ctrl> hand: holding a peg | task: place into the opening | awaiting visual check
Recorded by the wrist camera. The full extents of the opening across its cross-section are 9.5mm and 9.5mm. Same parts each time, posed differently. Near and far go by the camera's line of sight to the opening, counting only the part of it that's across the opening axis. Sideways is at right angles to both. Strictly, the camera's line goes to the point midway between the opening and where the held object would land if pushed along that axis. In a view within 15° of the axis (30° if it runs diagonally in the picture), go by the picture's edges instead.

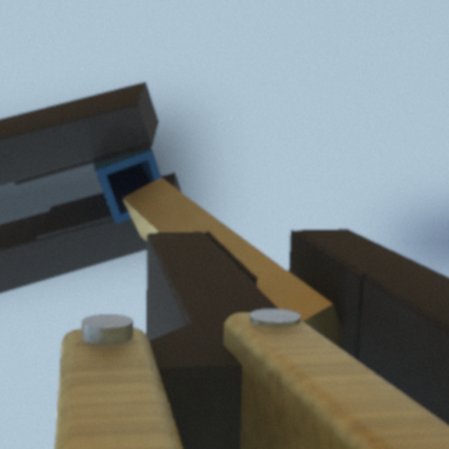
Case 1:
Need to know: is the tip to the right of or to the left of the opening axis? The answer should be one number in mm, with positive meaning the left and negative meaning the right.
-1.2
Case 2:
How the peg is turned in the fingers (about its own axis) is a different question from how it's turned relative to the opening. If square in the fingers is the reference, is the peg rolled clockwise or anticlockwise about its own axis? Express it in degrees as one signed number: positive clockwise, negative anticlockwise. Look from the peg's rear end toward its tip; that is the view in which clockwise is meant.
-26

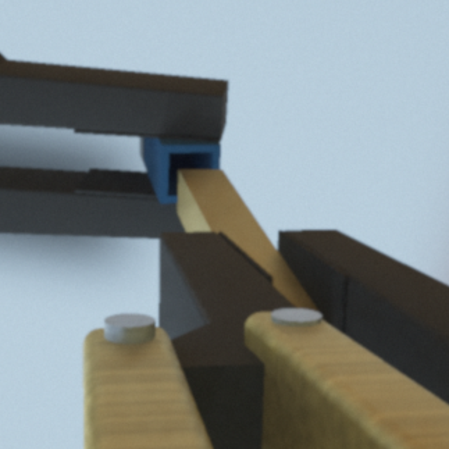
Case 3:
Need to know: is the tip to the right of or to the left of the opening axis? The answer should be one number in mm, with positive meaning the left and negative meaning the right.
0.0
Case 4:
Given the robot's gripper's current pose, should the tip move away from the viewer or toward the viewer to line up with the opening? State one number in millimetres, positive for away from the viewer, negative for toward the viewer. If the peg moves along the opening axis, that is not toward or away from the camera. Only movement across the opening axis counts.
0.0
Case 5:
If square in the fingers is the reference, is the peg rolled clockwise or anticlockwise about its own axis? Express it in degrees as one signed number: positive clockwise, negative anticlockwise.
0

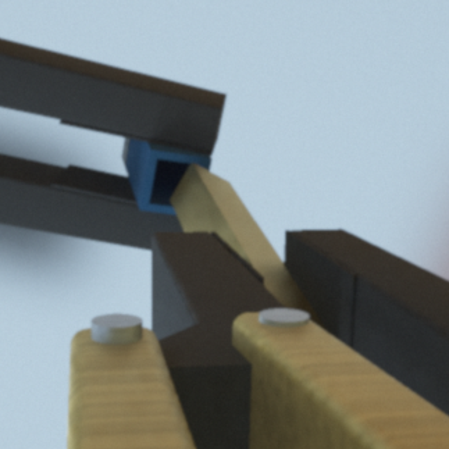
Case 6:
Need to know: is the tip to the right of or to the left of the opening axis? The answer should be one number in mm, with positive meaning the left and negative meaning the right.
-3.6
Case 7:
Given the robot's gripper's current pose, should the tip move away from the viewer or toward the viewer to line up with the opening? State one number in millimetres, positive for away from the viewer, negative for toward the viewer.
-2.9
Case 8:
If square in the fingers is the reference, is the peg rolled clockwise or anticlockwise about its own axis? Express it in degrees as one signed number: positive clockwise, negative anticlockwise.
+28

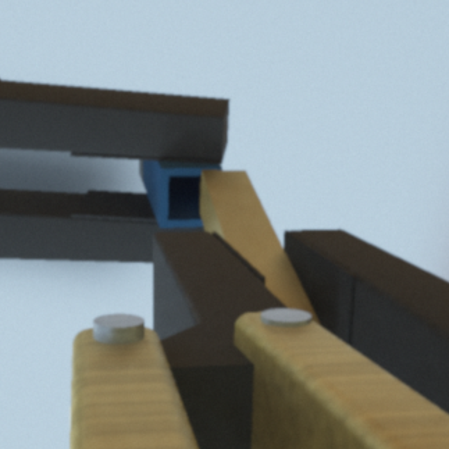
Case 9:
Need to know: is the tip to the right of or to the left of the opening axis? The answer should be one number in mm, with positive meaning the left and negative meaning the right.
-6.2
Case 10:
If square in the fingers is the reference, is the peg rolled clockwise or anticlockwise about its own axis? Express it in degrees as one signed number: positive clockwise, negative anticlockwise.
0
